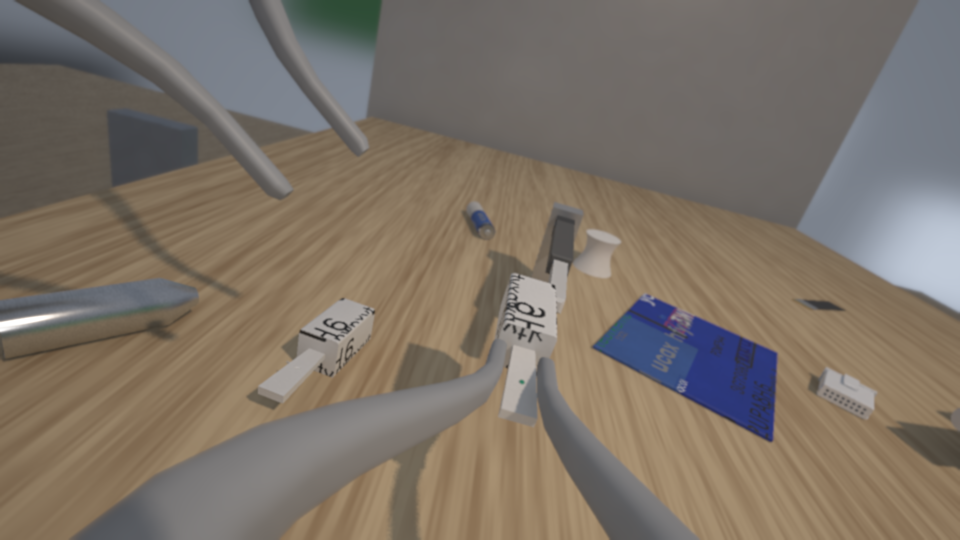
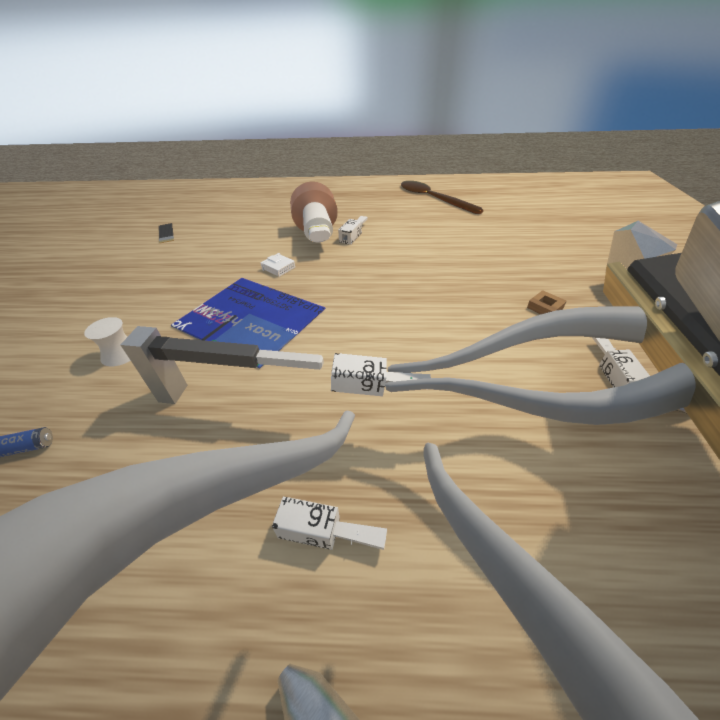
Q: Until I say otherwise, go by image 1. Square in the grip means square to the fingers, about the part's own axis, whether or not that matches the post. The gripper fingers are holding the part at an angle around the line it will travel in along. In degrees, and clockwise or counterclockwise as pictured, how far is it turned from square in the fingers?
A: 2 degrees, counterclockwise

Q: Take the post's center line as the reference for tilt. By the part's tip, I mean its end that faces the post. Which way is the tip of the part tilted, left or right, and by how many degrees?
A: Left, 4 degrees

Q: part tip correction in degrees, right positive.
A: 4

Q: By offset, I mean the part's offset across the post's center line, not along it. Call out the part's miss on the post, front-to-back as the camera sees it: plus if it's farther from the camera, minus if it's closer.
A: -4.4 mm

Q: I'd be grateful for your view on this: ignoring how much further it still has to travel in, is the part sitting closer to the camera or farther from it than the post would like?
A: closer

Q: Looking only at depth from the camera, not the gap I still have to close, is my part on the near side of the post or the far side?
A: It's on the near side.

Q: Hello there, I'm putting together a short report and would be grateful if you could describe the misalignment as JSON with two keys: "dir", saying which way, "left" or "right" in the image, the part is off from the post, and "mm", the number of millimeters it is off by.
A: {"dir": "left", "mm": 8.1}

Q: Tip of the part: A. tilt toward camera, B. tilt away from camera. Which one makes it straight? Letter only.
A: B

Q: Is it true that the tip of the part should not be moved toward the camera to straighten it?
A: Yes

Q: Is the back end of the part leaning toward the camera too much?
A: No
